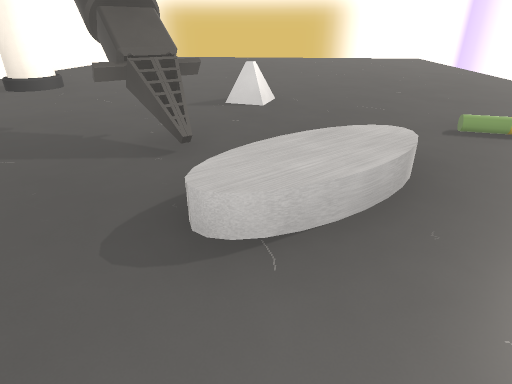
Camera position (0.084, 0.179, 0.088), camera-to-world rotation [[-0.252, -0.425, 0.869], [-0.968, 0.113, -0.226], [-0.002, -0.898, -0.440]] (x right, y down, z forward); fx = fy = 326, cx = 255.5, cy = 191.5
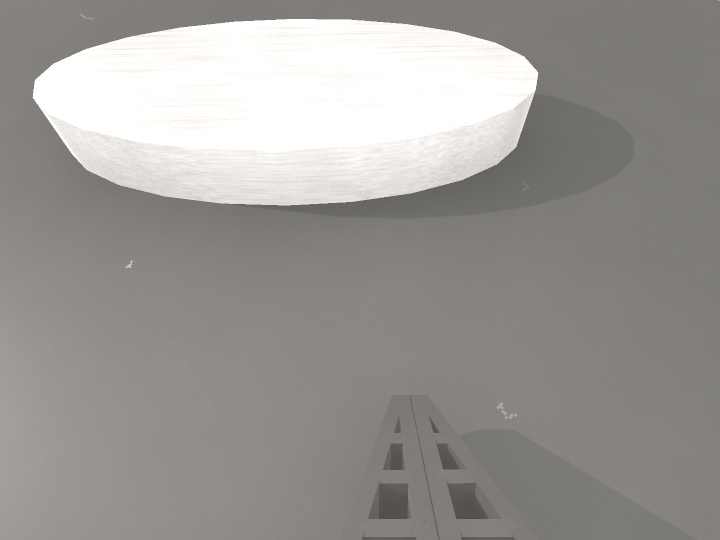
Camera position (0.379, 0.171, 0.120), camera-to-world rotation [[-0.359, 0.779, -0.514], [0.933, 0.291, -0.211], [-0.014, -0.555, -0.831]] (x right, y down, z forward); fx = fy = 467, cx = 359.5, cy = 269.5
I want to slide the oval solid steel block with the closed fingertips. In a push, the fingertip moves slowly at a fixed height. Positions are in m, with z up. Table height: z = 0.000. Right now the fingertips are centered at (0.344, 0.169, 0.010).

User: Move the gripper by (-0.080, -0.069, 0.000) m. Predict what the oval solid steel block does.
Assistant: It slides along with almost no turn.

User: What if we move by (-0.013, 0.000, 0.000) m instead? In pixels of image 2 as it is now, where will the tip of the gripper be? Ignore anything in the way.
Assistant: (424, 362)

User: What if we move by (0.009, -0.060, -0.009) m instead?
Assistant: (182, 371)
